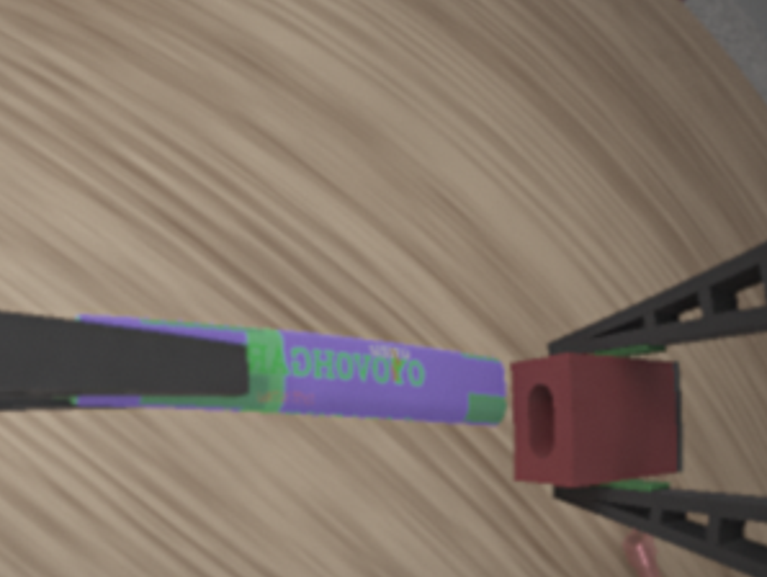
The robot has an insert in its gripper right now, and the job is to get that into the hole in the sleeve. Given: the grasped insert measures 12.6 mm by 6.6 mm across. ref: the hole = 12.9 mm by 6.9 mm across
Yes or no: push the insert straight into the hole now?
No. Tilt the insert's tail end 4° down in the image and 5° away from the camera, pivoting on its tip. Roll it 4° clockwise, as seen from its tail end. Move the insert 5 mm down in the image and 11 mm toward the camera. Then slide it straight in.

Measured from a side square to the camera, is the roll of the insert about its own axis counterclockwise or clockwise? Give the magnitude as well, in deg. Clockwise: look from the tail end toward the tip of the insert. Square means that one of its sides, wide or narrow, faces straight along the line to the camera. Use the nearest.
12° counterclockwise
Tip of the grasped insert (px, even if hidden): (496, 391)
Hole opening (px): (541, 420)
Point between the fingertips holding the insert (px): (227, 377)
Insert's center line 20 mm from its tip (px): (418, 383)
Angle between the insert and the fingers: 0°
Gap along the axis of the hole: 2 mm
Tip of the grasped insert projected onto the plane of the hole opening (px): (502, 391)
